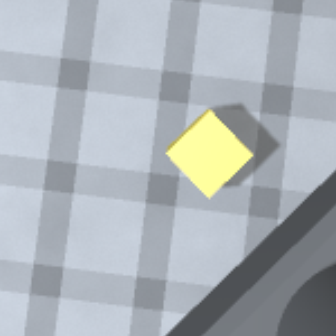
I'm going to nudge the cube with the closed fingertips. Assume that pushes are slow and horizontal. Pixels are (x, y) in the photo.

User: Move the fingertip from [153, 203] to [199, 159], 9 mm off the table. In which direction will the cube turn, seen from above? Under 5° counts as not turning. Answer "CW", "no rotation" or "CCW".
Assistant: no rotation
